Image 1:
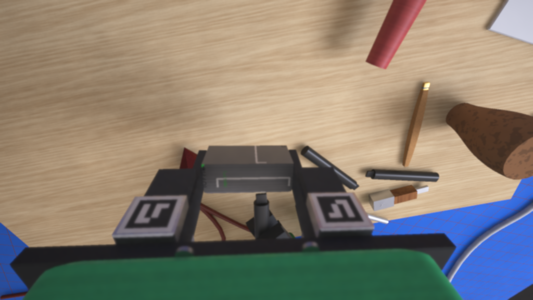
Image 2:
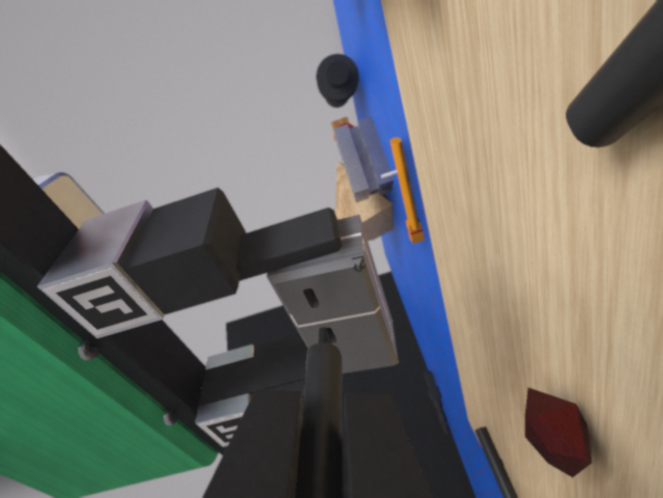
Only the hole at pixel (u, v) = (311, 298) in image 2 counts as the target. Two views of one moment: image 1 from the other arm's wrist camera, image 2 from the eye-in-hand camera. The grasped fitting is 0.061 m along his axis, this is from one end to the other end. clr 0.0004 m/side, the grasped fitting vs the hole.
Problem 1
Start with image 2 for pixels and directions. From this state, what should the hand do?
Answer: Tilt the grasped fitting's rear end 2° further from the camera, pivoting on its tip. Turn it 3° anticlockwise, as seen from its rear end. Shift the grasped fitting 3.4 mm to the left and 4.9 mm nearer to the camera. Then guide it straight in.
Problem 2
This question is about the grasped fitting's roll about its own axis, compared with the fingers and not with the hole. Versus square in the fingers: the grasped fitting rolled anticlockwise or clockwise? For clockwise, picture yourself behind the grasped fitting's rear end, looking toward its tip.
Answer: anticlockwise
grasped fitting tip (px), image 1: (261, 193)
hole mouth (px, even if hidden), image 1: (272, 185)
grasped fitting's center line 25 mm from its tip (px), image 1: (262, 231)
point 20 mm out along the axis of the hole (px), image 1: (271, 216)
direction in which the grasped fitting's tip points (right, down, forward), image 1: [-0.01, -0.92, -0.40]
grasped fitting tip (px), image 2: (325, 335)
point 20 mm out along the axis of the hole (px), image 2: (306, 380)
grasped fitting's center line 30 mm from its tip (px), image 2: (319, 487)
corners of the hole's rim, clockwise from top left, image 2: (301, 289), (312, 287), (321, 306), (311, 308)
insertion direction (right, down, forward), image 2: [0.01, -0.65, 0.76]
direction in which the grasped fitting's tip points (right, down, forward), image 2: [0.02, -0.62, 0.78]
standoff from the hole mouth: 6.2 mm
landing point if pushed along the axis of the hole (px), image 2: (326, 313)
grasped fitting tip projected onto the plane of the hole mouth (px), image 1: (261, 183)
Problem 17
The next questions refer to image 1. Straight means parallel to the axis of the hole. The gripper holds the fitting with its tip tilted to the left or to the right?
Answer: The tip is tilted to the left.
